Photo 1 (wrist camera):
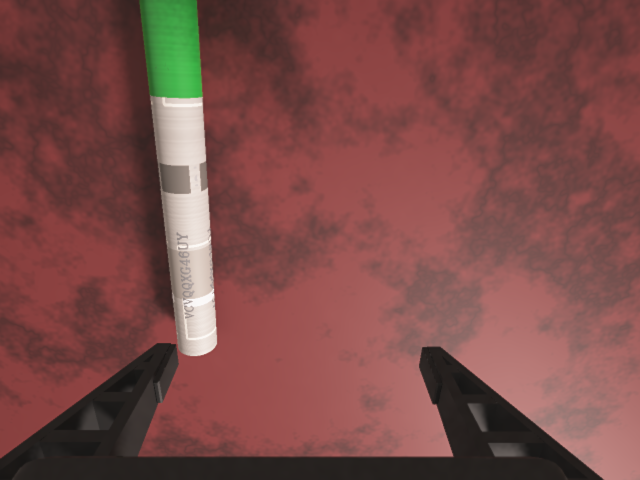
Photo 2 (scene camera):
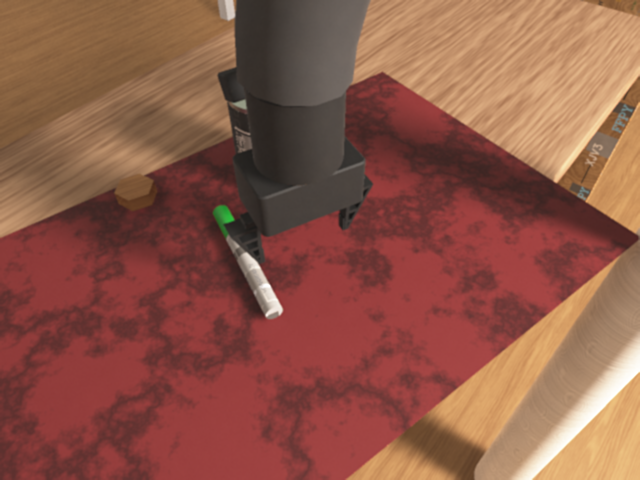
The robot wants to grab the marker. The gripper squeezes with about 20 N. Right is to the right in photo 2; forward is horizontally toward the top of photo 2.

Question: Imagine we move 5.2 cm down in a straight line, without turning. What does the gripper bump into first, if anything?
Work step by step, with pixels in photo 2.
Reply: Path of the gripper's tip: [303, 242] to [304, 278]
Height above the table: 4.9 cm to -0.3 cm
After 3.4 cm, a finger hits the marker at [259, 281].
Answer: The marker
